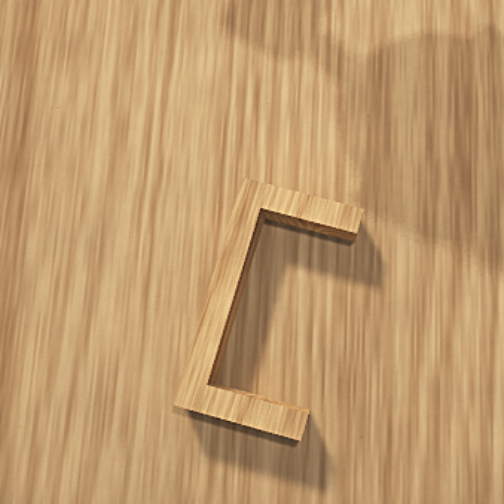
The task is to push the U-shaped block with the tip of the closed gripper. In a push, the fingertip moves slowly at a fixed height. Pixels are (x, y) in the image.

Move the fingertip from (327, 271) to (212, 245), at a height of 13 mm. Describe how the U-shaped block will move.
It slides, and turns counterclockwise by about 20° (seen from above).
